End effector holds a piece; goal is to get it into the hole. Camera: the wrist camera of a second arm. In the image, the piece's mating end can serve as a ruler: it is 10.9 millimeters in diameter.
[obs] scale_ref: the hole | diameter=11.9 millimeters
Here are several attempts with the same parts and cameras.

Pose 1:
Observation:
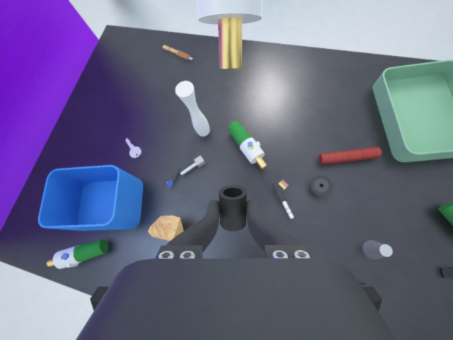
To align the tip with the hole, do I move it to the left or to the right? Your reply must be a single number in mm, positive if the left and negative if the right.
0.0
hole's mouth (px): (232, 191)
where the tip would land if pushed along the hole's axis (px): (232, 191)

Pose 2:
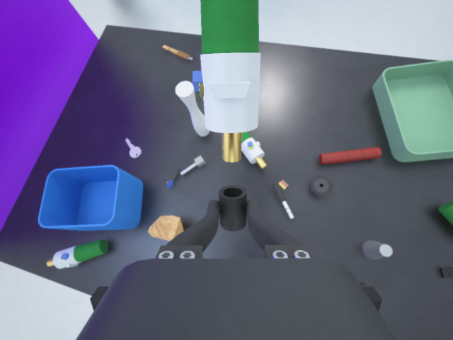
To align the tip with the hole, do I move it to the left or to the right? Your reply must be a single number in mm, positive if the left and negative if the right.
0.0
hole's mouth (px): (232, 191)
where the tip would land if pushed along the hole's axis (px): (232, 191)

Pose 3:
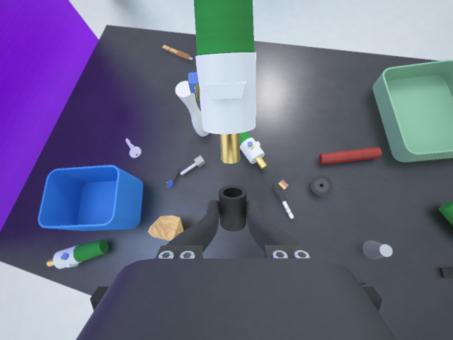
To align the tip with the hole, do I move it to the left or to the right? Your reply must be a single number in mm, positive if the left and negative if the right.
-0.8
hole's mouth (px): (232, 191)
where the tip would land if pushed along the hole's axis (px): (231, 193)

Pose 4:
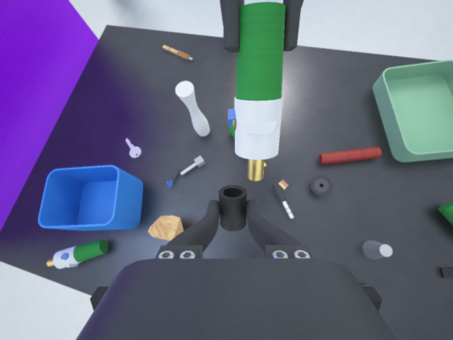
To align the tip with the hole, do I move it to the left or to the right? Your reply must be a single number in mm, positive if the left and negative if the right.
14.9
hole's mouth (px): (232, 191)
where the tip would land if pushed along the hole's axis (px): (255, 177)

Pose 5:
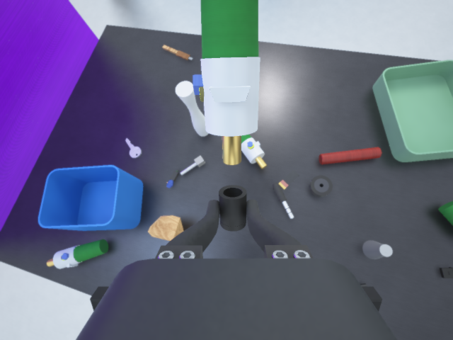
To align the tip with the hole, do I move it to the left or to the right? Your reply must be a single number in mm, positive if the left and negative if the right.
0.0
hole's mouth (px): (232, 191)
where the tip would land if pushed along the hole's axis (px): (232, 191)

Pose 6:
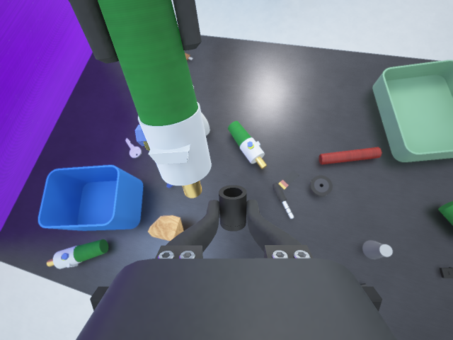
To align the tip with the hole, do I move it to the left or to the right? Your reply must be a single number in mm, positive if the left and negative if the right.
-24.2
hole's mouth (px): (232, 191)
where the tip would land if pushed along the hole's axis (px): (193, 194)

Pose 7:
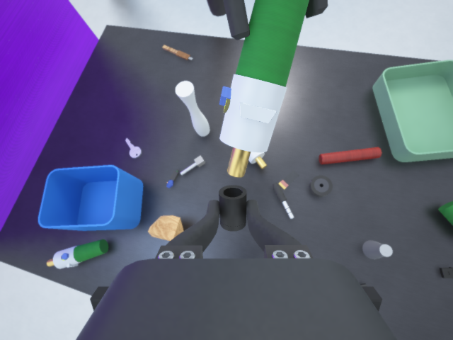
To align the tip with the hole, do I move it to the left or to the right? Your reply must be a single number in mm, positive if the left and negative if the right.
1.9
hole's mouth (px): (232, 191)
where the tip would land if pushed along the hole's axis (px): (235, 190)

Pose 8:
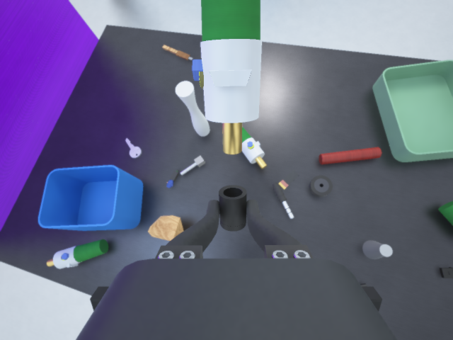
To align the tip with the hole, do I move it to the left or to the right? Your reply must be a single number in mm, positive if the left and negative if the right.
0.3
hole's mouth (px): (232, 191)
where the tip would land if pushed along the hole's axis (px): (233, 191)
